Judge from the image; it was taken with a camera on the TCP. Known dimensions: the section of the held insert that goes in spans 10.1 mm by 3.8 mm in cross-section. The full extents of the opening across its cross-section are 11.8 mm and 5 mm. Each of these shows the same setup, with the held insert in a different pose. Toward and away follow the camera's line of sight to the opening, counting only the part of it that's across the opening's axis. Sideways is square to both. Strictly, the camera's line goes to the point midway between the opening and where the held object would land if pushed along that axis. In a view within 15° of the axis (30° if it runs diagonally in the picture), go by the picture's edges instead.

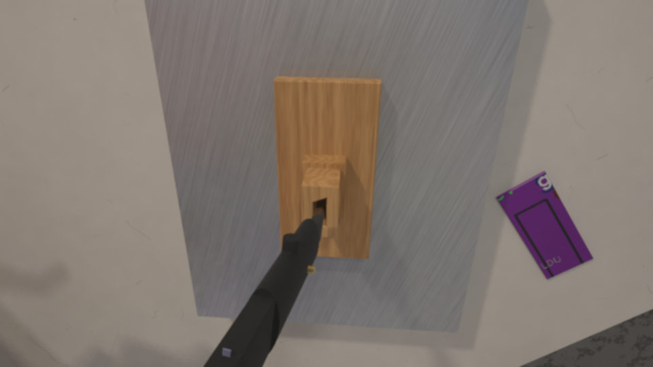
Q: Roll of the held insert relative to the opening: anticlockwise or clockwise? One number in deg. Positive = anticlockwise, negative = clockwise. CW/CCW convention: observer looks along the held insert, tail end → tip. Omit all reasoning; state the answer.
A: -5.9
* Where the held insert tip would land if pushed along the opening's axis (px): (319, 216)

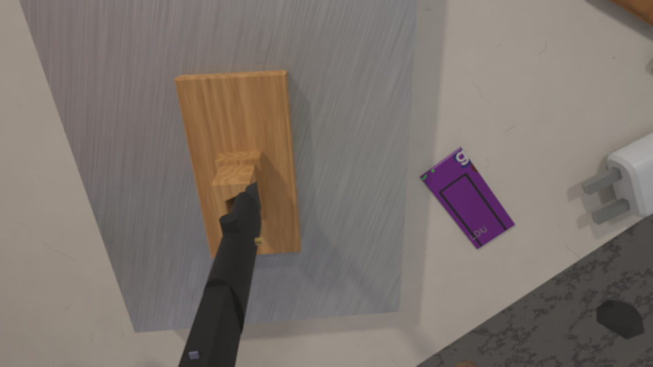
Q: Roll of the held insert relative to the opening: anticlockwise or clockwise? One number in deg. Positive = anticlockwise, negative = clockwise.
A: 2.6
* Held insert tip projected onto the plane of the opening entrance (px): (254, 190)

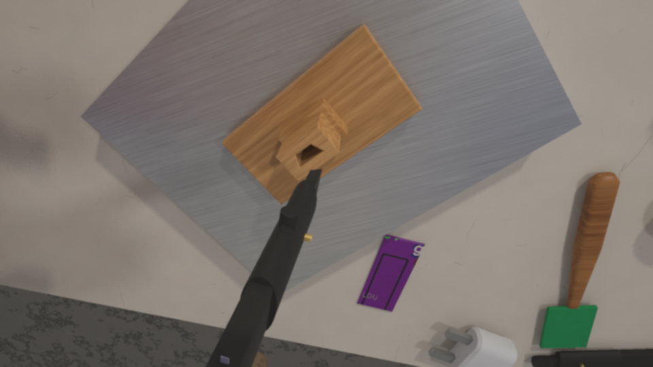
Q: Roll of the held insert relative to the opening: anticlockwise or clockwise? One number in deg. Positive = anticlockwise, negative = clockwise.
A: 40.2
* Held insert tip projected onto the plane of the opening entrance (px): (320, 154)

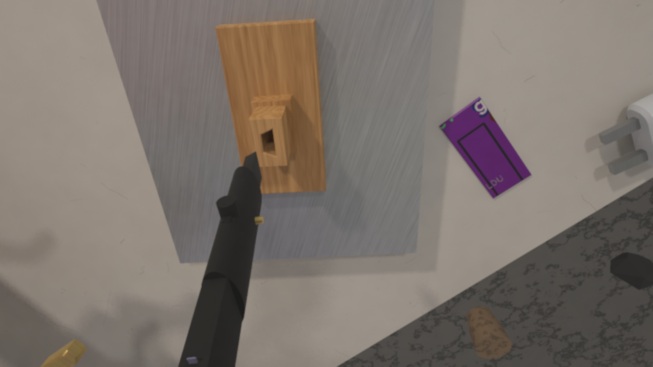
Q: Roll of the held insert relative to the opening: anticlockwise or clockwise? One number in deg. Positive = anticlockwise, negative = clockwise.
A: 1.9
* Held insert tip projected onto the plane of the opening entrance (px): (266, 131)

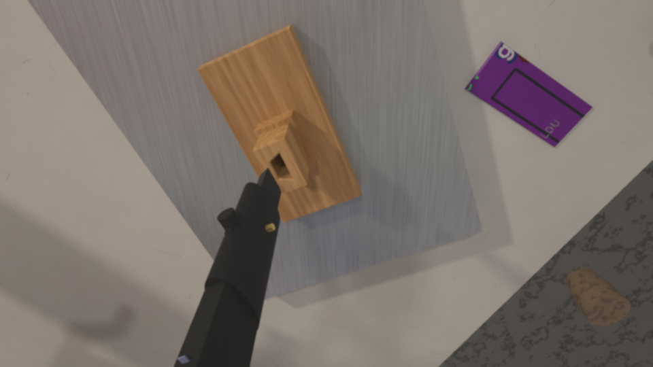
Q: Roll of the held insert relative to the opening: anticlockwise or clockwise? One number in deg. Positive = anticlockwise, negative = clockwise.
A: 1.7
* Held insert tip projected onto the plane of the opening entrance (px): (275, 160)

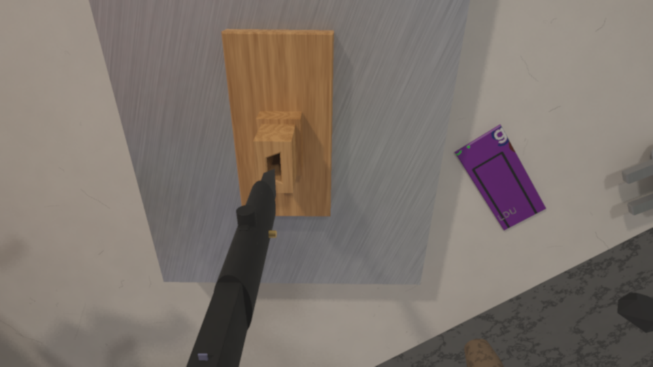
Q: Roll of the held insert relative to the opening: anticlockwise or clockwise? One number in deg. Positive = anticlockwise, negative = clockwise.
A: 0.0
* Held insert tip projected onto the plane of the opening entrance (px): (273, 168)

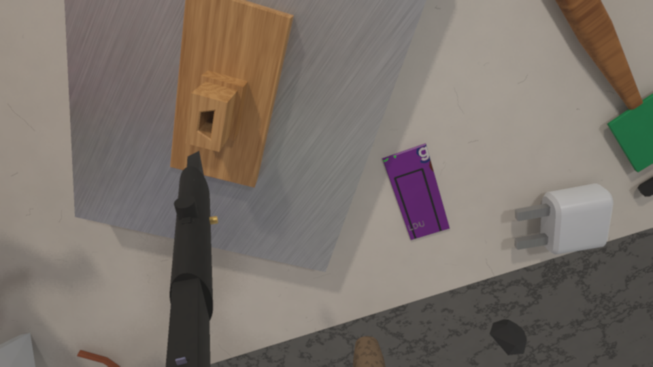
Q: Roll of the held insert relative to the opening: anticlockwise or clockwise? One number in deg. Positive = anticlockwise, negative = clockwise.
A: 15.3
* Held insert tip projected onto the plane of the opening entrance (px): (217, 132)

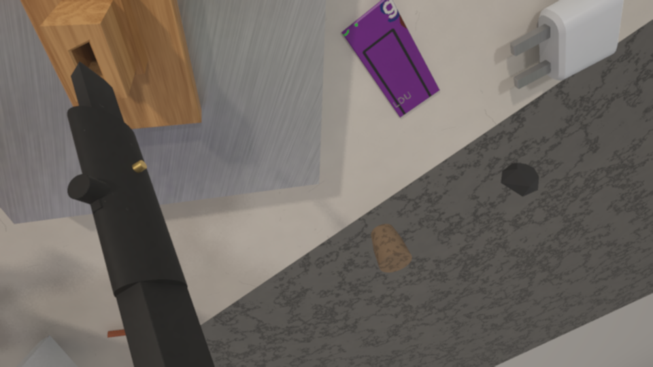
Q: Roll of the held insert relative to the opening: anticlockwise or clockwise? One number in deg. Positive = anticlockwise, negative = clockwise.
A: 24.2
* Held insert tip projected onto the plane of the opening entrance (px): (97, 53)
